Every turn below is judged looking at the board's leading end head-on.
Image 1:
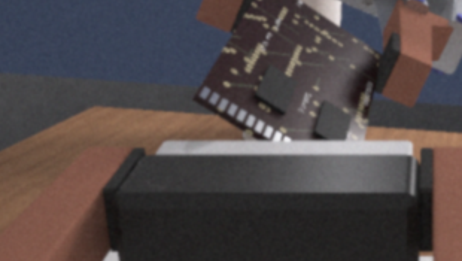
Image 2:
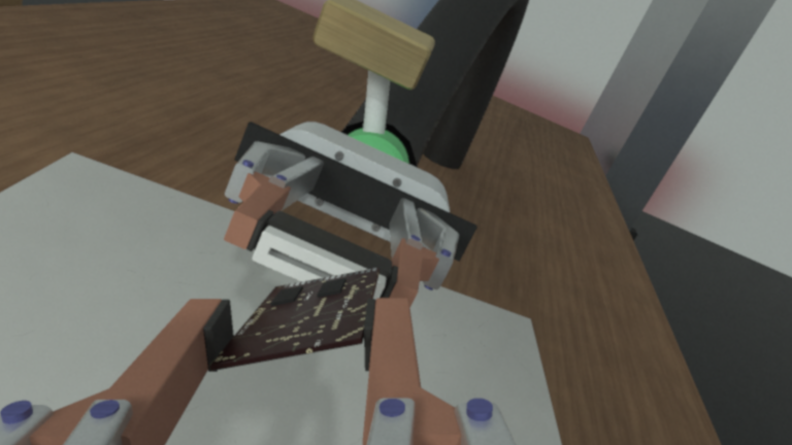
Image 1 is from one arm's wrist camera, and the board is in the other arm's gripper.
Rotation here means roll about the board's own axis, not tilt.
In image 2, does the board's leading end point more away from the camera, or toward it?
away

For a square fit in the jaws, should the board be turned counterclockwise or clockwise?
counterclockwise

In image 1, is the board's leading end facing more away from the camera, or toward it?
toward

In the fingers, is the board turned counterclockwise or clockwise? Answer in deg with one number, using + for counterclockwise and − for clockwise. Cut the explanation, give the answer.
-11
